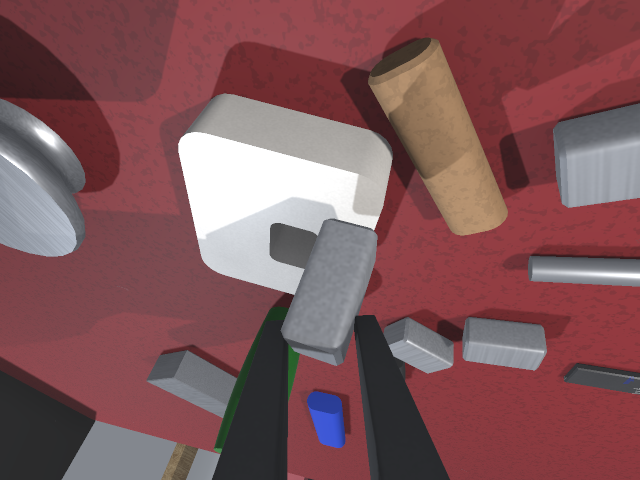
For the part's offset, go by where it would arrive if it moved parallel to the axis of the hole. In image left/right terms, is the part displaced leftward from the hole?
No
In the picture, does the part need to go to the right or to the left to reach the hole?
It needs to go to the left.
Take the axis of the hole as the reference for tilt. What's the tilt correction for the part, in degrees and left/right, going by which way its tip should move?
3° left
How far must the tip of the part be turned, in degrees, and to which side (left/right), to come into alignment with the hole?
3 degrees, left
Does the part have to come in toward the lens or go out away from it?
out
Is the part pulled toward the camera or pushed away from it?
pulled
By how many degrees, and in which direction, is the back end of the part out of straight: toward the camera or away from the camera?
14°, away from the camera
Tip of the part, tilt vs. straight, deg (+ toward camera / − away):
14°
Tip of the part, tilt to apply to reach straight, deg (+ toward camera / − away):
-14°
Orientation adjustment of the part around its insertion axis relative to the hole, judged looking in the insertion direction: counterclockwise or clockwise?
clockwise
